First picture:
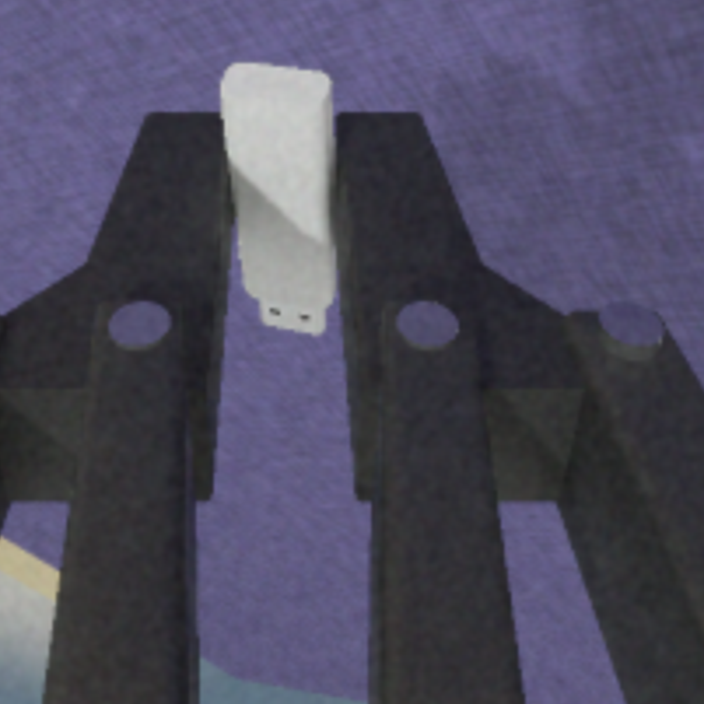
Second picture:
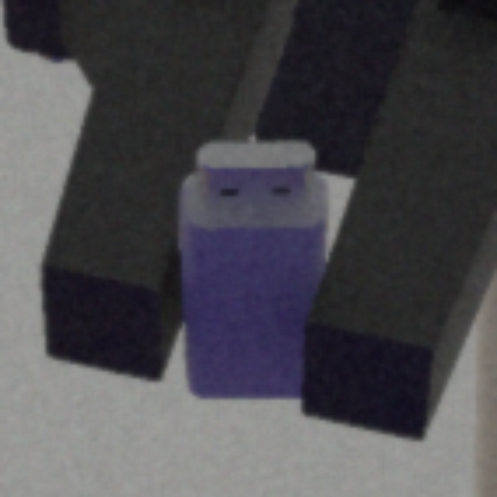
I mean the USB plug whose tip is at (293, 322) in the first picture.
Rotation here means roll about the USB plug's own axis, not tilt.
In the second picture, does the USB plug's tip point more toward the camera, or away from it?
Toward
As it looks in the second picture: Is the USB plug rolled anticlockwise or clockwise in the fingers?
Anticlockwise
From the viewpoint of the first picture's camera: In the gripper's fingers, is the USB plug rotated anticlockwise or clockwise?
Clockwise
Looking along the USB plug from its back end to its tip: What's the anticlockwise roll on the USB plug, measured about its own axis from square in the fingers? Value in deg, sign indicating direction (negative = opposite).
-14.9
